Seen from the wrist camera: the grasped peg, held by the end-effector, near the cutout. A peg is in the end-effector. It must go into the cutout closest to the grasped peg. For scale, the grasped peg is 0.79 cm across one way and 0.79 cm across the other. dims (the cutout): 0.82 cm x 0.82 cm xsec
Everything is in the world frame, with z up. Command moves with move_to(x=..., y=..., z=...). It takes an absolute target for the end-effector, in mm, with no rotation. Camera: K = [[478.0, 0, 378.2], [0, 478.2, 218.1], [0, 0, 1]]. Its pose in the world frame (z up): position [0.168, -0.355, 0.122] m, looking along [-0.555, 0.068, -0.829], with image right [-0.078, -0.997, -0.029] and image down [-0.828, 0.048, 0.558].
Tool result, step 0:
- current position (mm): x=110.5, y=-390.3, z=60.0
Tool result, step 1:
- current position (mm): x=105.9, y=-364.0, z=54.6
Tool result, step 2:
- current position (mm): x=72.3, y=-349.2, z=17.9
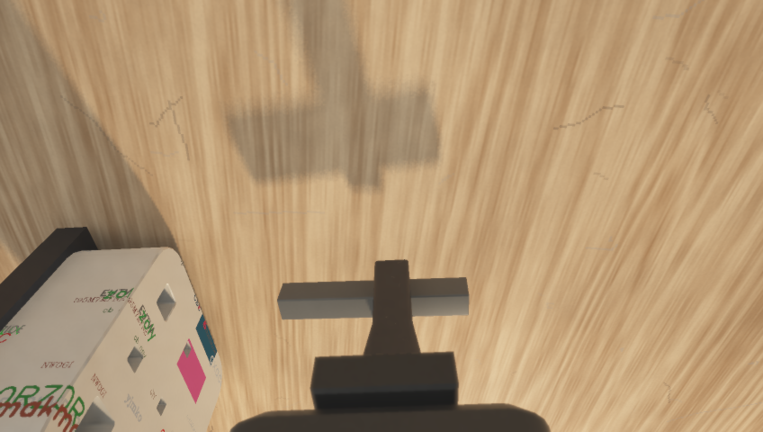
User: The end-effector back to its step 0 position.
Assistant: move_to(x=110.5, y=-390.3, z=60.0)
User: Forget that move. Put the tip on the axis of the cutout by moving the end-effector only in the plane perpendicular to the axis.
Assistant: move_to(x=71.5, y=-349.2, z=15.8)
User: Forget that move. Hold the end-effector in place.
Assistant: move_to(x=72.3, y=-349.2, z=17.9)
